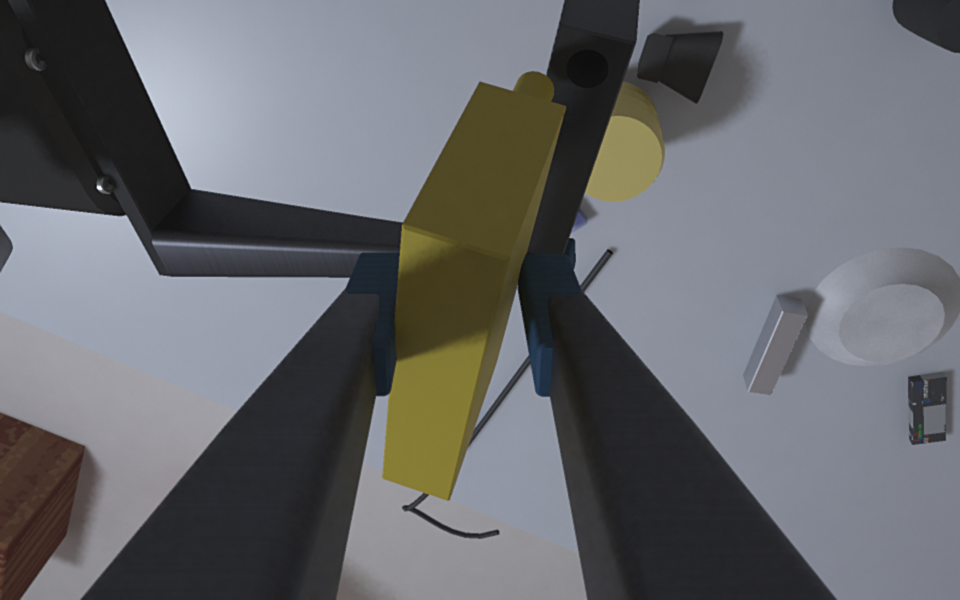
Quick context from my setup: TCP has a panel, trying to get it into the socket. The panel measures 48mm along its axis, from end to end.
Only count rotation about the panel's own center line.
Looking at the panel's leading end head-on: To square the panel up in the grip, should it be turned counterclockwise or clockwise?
clockwise

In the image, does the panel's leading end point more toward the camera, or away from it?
away

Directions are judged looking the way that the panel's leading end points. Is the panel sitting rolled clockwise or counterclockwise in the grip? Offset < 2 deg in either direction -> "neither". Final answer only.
clockwise

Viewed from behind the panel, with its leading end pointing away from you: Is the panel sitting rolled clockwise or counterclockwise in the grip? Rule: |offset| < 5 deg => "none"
clockwise
